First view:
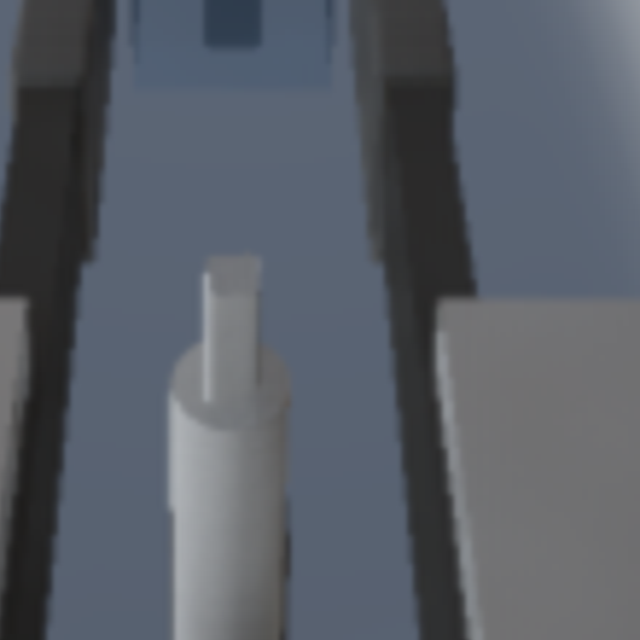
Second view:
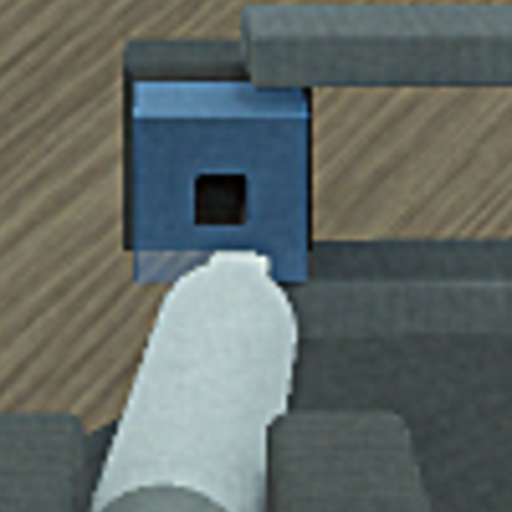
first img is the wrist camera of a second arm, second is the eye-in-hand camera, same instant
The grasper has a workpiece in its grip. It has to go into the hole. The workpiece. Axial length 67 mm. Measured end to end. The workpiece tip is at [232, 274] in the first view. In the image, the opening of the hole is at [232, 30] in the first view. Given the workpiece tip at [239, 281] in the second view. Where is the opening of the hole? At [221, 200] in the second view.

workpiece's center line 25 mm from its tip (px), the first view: [230, 437]
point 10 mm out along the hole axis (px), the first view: [232, 115]
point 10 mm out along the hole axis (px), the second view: [223, 225]
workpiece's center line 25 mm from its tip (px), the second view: [218, 367]
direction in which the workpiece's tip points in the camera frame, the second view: [0.09, -0.14, 0.99]
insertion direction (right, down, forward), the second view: [0.00, -0.15, 0.99]
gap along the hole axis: 28.9 mm
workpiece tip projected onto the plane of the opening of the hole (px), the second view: [232, 200]
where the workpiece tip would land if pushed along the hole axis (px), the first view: [232, 37]
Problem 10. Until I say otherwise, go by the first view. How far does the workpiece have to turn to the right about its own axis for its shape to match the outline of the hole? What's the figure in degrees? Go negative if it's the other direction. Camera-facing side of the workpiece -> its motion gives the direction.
-3
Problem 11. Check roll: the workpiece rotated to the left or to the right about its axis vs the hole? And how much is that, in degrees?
3 deg right
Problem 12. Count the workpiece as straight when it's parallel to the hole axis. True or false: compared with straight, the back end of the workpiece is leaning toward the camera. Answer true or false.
false
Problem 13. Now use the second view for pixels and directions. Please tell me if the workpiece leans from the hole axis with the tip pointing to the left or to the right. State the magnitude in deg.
5 deg right
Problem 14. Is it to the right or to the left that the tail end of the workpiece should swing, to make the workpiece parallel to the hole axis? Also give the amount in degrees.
5 deg right
